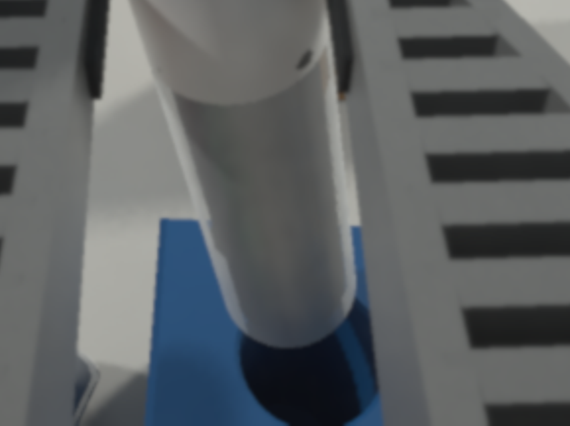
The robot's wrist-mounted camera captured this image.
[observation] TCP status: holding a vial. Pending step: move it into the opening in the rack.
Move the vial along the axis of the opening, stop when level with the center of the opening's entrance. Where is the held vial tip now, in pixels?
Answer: (280,326)
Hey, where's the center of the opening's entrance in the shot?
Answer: (311,352)
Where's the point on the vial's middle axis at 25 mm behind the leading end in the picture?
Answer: (272,203)
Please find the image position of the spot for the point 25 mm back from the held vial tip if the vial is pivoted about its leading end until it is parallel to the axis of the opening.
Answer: (306,203)
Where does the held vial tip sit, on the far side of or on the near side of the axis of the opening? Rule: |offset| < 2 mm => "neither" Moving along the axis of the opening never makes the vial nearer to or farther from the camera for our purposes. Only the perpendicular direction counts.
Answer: far side
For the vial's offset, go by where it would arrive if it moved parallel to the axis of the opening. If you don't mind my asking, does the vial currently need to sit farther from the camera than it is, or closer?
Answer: closer
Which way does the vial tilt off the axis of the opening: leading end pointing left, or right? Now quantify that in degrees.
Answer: 11° right
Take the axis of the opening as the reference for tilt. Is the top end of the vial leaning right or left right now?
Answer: Left
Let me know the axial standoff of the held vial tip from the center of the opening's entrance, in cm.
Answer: 1.58
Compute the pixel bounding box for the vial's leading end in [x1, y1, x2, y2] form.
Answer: [230, 230, 349, 343]
